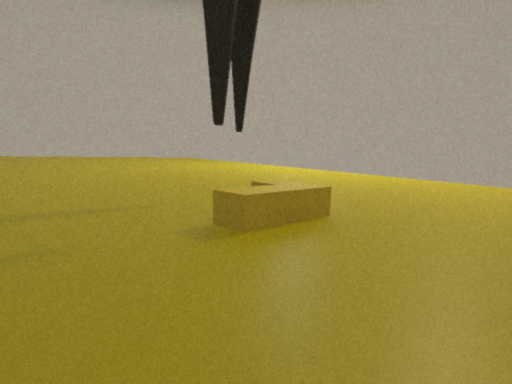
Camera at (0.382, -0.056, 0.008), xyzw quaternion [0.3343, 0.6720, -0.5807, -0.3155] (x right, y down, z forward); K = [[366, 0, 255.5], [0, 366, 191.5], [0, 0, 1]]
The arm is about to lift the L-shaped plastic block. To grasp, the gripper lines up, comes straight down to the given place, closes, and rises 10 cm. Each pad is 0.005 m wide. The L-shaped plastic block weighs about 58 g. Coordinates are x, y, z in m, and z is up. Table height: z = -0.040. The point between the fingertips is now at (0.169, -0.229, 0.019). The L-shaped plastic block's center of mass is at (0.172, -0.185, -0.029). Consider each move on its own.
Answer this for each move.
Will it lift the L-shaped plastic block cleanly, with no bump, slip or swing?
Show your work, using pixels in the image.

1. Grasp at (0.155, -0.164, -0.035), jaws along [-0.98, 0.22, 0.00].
Open fingertips: (263, 217) and (356, 204)
Their height above the table: 0.005 m
Way in: a finger hits the L-shaped plastic block at (267, 192).
Answer: No.

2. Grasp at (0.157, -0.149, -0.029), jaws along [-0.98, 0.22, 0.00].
Open fingertips: (282, 212) and (375, 199)
Their height above the table: 0.011 m
Way in: clear.
Between the pads: nothing. They close 0.008 m to the side of it.
Answer: No.

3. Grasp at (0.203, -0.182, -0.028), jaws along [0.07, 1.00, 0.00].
Open fingertips: (199, 195) and (328, 217)
Their height above the table: 0.012 m
Way in: clear.
The fingers overlap it by 0.009 m from their tips.
Width at the pads: 0.027 m
Once gripped, the pads press on it head-on.
Weight: about 58 g
Center of mass: (276, 201), 0.030 m horizontally from the middle of where it's gripped
The pads can hold that.
Answer: Yes.

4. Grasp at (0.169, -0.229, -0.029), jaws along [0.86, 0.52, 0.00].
Open fingertips: (217, 203) and (237, 186)
Their height above the table: 0.011 m
Way in: a finger hits the L-shaped plastic block at (220, 189).
Answer: No.

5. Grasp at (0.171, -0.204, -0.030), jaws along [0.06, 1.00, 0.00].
Open fingertips: (205, 191) and (316, 208)
Their height above the table: 0.010 m
Way in: clear.
The fingers overlap it by 0.011 m from their tips.
Width at the pads: 0.027 m
Once gripped, the pads press on it head-on.
Weight: about 58 g
Center of mass: (276, 201), 0.006 m horizontally from the middle of where it's gripped
The pads can hold that.
Answer: Yes.

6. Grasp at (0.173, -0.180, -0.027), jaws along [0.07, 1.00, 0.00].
Open fingertips: (228, 191) and (353, 209)
Their height above the table: 0.013 m
Way in: clear.
The fingers overlap it by 0.008 m from their tips.
Width at the pads: 0.027 m
Once gripped, the pads press on it about 5° from head-on.
Weight: about 58 g
Center of mass: (276, 201), 0.006 m horizontally from the middle of where it's gripped
The pads can hold that.
Answer: Yes.
